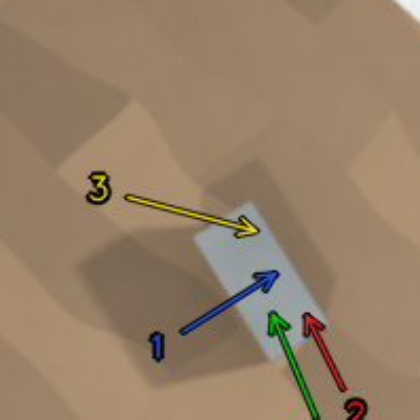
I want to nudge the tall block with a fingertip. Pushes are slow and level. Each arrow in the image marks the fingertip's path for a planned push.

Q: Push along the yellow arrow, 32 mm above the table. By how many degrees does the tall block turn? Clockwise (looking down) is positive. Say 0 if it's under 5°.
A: 23
